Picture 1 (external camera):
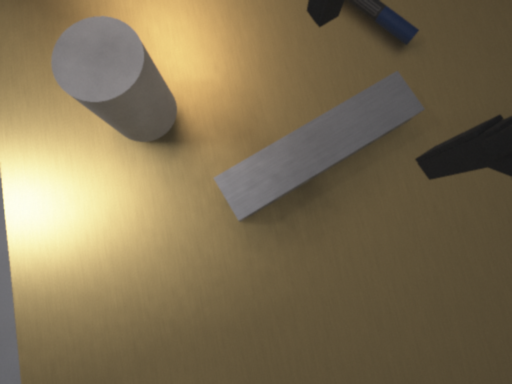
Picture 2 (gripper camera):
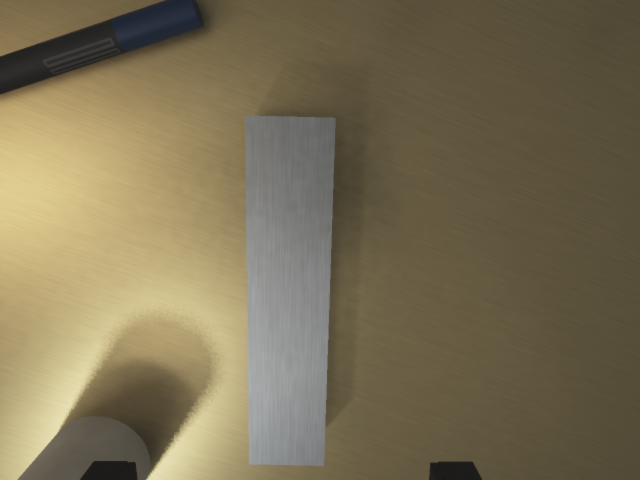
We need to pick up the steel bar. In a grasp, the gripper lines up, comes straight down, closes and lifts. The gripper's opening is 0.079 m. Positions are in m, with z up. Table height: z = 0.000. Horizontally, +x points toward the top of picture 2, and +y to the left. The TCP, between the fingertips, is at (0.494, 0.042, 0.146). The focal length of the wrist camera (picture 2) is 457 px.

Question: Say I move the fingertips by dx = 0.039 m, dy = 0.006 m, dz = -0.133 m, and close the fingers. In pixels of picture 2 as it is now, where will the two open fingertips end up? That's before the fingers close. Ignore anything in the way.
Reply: (215, 232) and (363, 233)

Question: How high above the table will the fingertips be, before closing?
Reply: 0.014 m

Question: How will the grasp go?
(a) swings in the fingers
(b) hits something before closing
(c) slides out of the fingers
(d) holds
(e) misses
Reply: a
